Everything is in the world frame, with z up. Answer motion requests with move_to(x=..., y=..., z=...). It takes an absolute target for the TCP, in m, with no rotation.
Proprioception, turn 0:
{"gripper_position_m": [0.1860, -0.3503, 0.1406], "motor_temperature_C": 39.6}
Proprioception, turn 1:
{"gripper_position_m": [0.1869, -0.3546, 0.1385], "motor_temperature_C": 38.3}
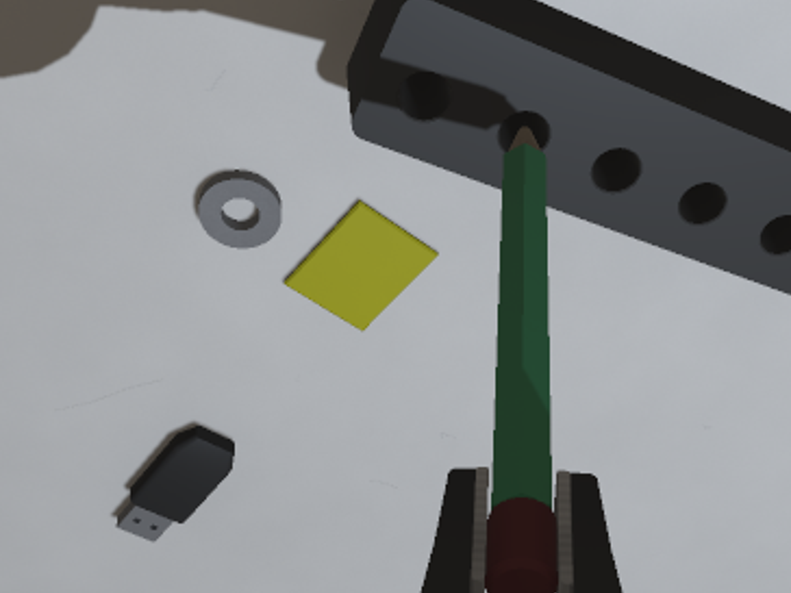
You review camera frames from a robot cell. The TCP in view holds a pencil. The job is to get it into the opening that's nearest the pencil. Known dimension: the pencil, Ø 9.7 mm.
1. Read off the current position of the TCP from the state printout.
[0.1869, -0.3546, 0.1385]
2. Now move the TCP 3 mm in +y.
move_to(x=0.1869, y=-0.3516, z=0.1385)
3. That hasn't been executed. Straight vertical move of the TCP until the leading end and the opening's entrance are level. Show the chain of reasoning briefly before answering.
Now at [0.1869, -0.3546, 0.1385]
Move by [0.0000, 0.0000, -0.0022]
x: 0.1869 + 0.0000 = 0.1869
y: -0.3546 + 0.0000 = -0.3546
z: 0.1385 - 0.0022 = 0.1363
=> move_to(x=0.1869, y=-0.3546, z=0.1363)
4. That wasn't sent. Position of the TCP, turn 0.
[0.1860, -0.3503, 0.1406]
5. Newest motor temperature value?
38.3 C
